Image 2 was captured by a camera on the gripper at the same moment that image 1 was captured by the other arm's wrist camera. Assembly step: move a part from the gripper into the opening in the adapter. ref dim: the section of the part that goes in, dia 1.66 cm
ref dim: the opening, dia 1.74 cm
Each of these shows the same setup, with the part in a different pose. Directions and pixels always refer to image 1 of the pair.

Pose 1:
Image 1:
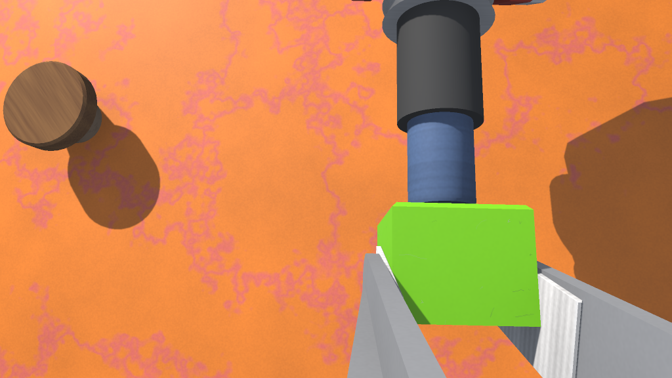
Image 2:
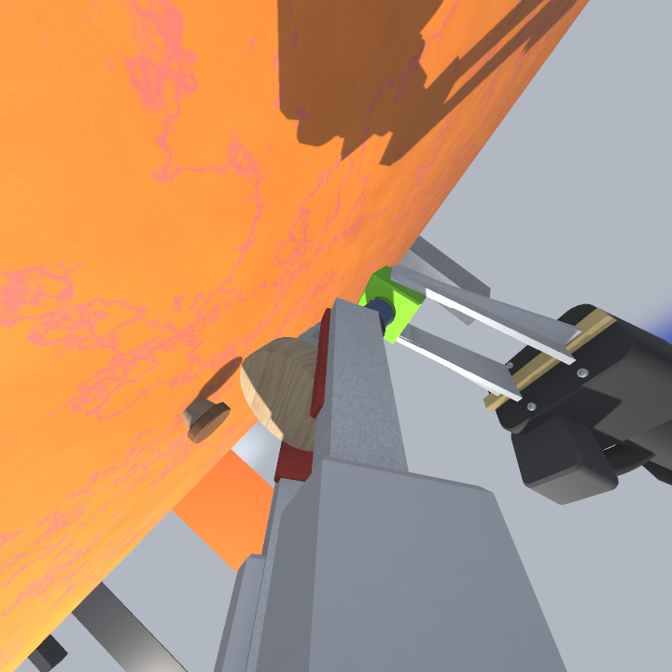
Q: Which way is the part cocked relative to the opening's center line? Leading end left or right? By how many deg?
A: 0°
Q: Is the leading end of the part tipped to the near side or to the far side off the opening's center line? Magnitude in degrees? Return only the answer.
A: 0°
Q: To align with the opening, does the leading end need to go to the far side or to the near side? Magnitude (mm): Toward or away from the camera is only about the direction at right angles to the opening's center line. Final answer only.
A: 0 mm
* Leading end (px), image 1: [441, 206]
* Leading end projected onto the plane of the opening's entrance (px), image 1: [441, 214]
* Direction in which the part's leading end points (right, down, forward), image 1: [-0.02, 0.98, -0.21]

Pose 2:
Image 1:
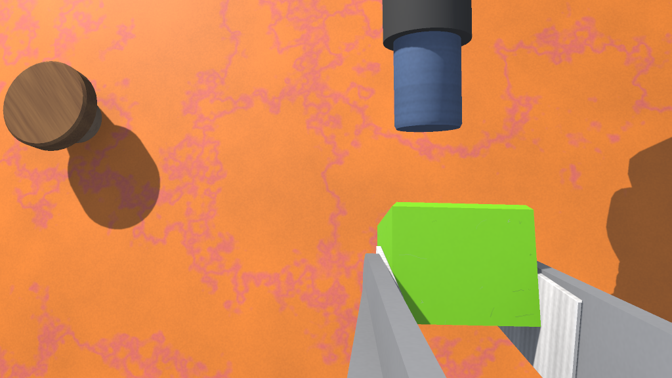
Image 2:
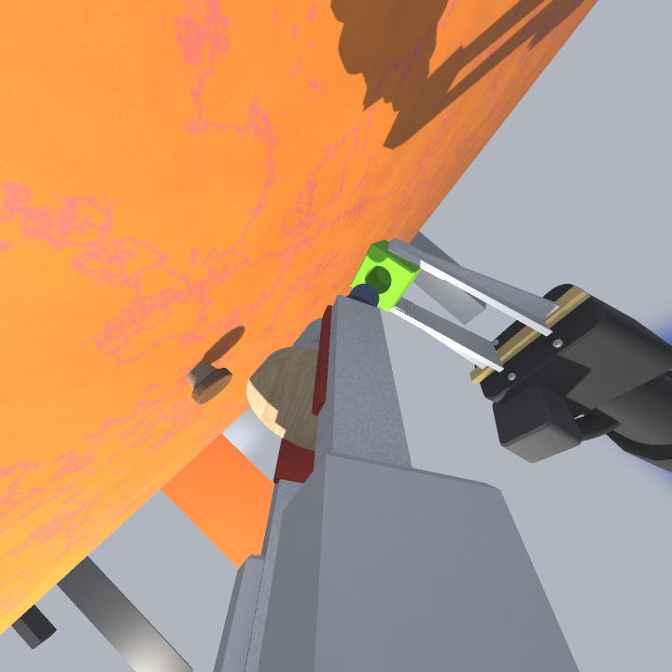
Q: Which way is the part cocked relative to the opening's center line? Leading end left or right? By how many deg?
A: 0°
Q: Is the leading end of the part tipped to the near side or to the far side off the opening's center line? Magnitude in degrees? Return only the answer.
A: Far side, 12°
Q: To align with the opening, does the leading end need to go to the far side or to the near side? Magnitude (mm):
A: Far side, 4 mm
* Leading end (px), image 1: [427, 128]
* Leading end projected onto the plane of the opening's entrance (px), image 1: [429, 212]
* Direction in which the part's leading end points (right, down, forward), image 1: [0.01, 1.00, 0.00]

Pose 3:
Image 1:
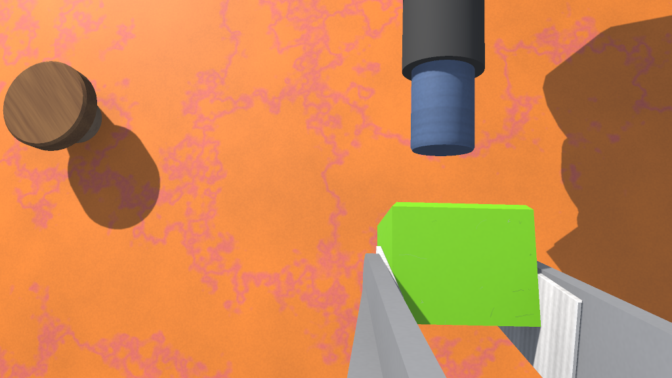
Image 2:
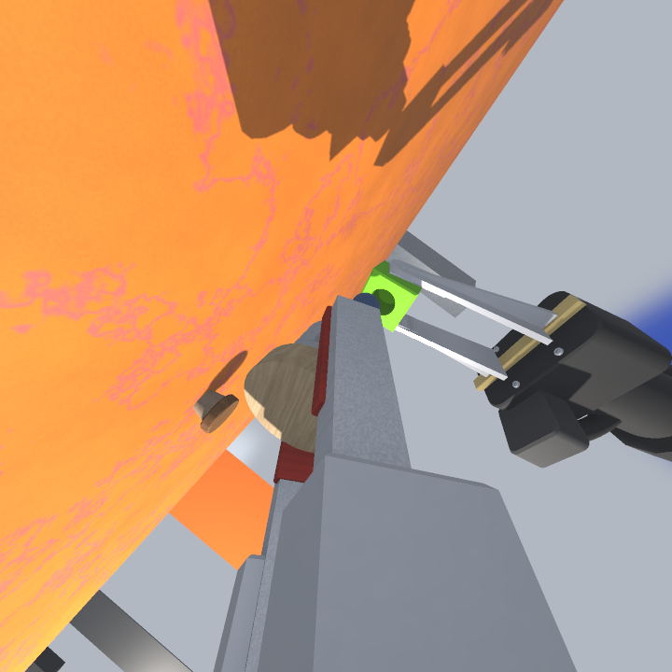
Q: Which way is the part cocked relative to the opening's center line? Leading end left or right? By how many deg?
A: Left, 2°
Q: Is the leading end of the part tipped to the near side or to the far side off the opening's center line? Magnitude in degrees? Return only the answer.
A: Far side, 5°
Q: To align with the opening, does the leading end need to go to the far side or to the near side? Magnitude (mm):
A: Near side, 5 mm
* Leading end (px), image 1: [442, 150]
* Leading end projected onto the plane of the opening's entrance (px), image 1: [443, 217]
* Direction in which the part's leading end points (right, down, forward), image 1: [-0.03, 0.99, -0.11]

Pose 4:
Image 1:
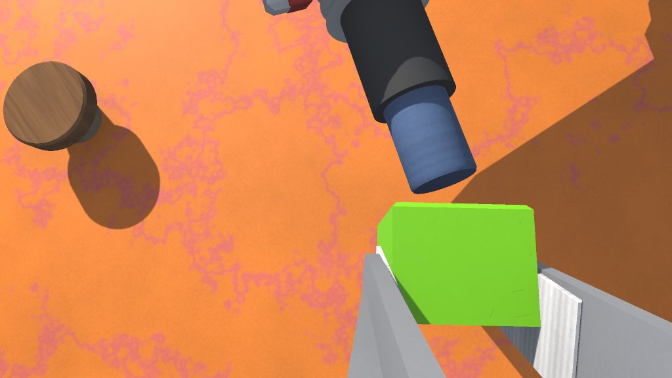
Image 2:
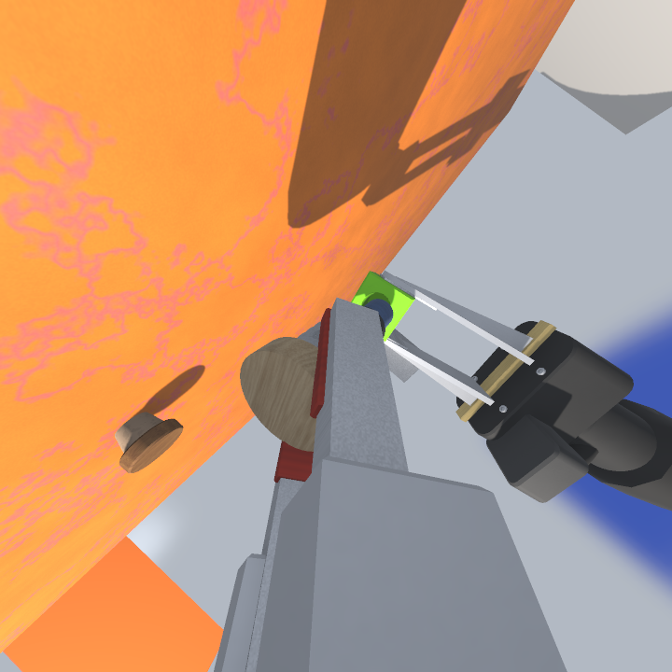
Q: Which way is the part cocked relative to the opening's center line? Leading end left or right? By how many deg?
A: Right, 19°
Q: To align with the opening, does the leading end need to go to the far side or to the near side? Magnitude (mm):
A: Far side, 4 mm
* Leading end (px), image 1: [444, 181]
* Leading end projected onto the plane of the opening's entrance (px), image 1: [445, 211]
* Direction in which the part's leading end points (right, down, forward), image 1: [0.30, 0.92, -0.25]

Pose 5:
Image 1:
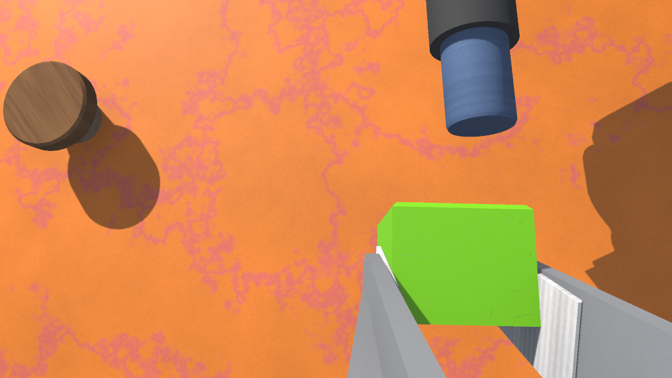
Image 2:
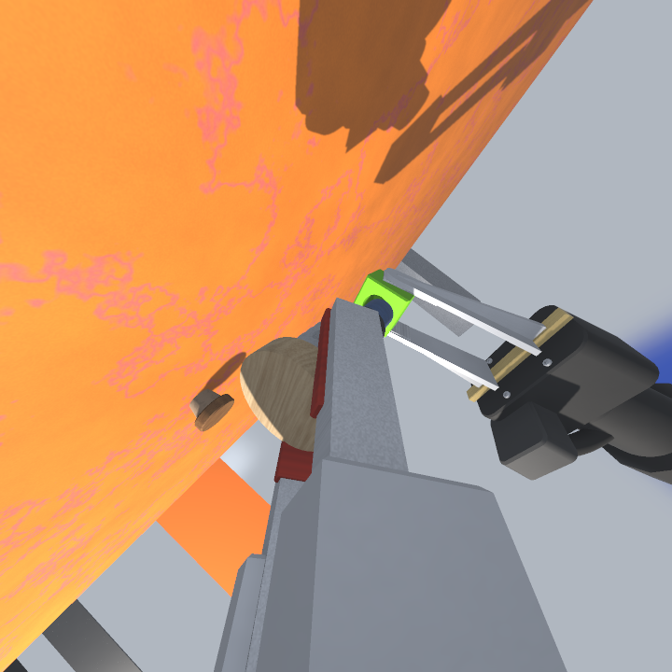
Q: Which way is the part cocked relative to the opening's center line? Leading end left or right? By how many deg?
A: Right, 3°
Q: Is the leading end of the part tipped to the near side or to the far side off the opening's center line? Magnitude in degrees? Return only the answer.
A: Far side, 1°
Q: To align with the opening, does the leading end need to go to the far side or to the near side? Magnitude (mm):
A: Far side, 4 mm
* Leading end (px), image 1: [481, 126]
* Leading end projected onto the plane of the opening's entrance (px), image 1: [484, 210]
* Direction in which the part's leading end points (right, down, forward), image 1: [0.03, 0.98, -0.20]

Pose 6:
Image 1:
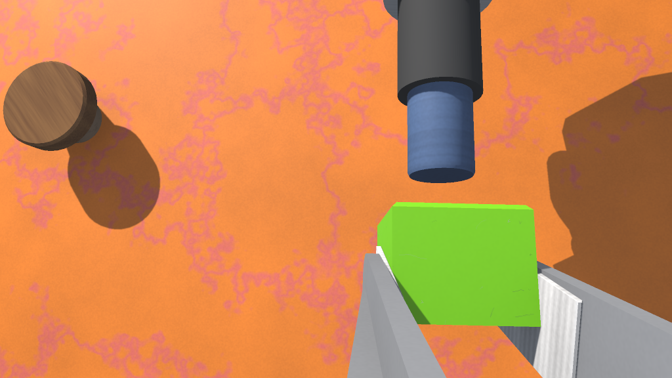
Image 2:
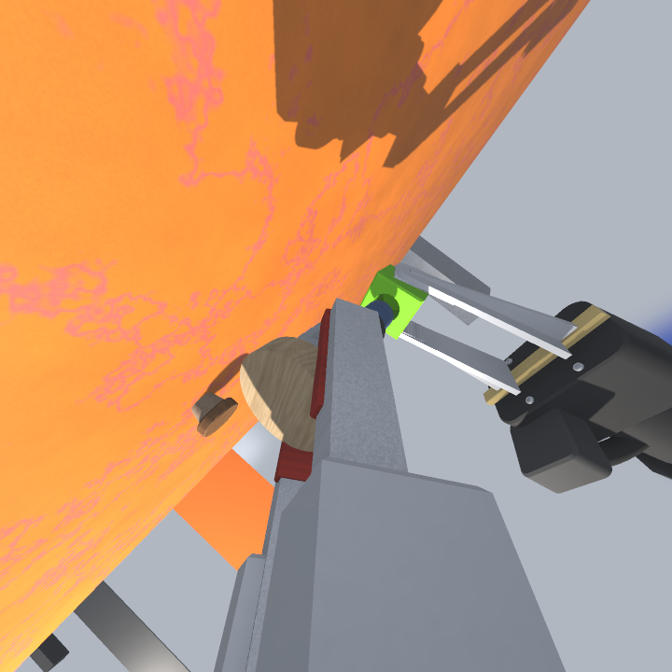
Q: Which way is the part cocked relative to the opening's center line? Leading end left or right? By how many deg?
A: 0°
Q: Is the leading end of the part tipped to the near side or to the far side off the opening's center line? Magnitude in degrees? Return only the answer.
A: Near side, 1°
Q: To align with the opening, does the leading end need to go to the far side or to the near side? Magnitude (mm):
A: 0 mm
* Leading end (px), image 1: [441, 175]
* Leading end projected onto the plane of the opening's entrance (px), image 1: [441, 214]
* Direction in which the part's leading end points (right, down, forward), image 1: [-0.03, 0.98, -0.22]
